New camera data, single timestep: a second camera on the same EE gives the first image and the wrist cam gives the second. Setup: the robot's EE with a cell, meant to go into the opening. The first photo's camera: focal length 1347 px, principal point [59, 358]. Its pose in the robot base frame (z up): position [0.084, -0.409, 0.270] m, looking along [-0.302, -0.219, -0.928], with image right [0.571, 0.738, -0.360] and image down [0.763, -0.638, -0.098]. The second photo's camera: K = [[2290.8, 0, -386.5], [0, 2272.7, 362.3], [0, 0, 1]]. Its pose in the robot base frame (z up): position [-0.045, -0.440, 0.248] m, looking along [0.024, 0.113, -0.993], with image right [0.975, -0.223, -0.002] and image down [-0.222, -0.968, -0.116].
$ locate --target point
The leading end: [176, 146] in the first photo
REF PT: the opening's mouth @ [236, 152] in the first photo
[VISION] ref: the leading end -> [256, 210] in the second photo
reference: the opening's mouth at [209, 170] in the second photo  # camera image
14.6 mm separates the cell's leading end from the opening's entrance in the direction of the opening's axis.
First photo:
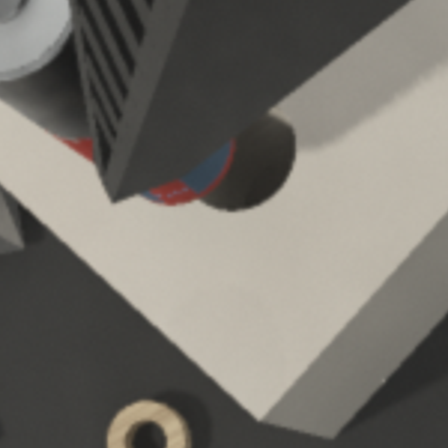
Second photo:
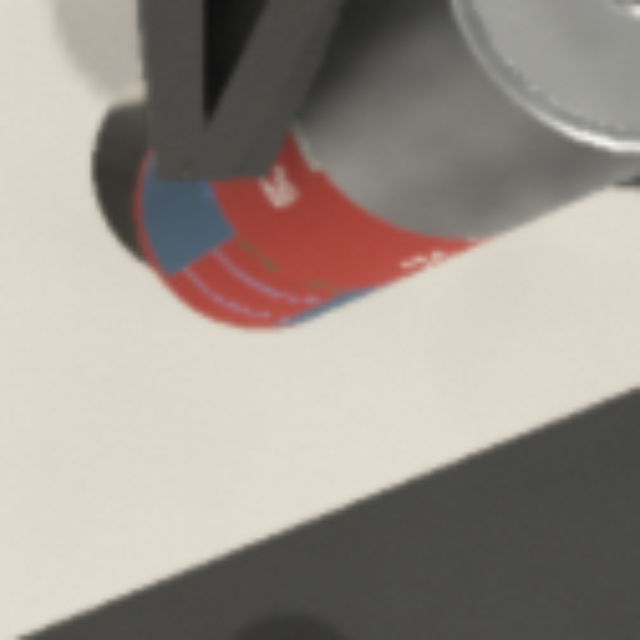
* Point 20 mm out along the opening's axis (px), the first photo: [203, 118]
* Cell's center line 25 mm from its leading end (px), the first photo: [123, 100]
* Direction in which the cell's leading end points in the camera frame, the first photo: [0.36, 0.10, 0.93]
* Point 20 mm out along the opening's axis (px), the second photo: [280, 115]
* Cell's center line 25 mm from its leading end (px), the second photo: [364, 139]
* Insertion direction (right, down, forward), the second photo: [0.00, 0.12, 0.99]
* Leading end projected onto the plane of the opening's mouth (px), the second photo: [206, 243]
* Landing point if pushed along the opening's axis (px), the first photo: [201, 168]
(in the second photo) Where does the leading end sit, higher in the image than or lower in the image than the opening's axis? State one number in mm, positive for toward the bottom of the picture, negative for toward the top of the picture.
6.1
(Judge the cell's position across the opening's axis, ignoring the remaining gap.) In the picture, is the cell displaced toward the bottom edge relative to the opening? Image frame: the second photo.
Yes
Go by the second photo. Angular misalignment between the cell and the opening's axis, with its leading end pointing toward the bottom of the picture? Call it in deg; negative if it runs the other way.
0
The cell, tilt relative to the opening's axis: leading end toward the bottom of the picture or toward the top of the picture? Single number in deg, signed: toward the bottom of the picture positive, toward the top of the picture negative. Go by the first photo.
0
